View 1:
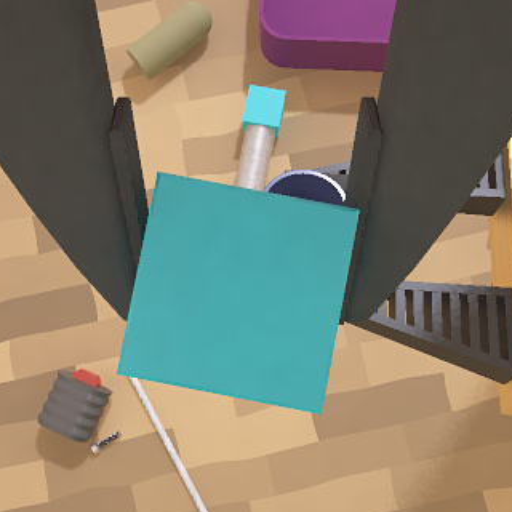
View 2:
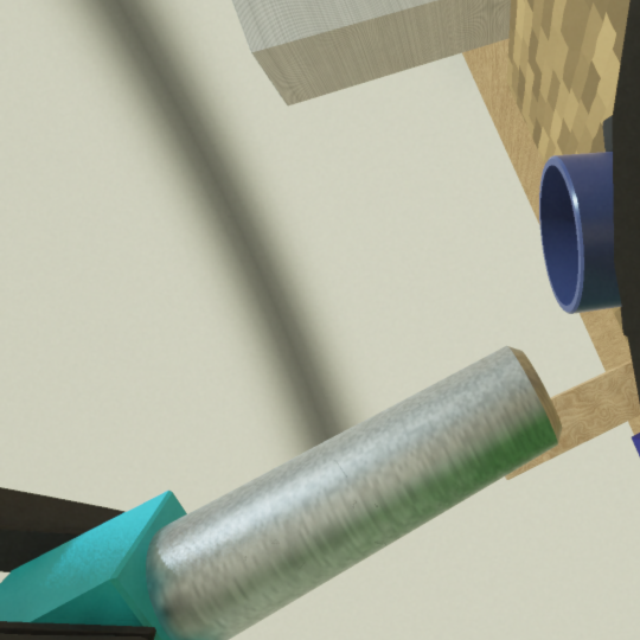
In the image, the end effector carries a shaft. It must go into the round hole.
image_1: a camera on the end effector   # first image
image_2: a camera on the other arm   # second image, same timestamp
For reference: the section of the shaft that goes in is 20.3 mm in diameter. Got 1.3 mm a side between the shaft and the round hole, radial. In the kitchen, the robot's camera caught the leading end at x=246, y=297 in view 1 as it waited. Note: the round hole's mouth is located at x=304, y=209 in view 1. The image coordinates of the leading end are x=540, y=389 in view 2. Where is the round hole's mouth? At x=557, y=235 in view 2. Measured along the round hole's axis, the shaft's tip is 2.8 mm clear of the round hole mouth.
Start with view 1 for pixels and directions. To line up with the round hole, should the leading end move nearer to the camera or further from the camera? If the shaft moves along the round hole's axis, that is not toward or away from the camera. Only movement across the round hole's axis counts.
further
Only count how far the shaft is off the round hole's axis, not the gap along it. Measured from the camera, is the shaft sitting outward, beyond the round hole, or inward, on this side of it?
Inward
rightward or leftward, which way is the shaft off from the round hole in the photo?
leftward
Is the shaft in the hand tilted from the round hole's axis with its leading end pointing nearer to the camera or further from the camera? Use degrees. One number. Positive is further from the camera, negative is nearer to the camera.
19
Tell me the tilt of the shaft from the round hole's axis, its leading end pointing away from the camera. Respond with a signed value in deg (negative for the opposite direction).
19
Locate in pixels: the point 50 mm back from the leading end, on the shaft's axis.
x=243, y=295
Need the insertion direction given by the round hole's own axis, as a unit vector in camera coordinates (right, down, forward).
[0.00, 0.38, 0.93]
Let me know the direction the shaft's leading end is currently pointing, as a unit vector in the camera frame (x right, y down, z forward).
[0.01, 0.05, 1.00]
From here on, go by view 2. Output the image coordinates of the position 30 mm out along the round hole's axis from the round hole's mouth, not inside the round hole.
x=363, y=256
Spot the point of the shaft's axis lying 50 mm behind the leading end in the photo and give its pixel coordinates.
x=273, y=538
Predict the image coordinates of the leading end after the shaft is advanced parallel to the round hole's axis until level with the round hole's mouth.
x=555, y=386
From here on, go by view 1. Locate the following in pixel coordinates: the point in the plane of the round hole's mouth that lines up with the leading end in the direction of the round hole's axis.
x=246, y=301
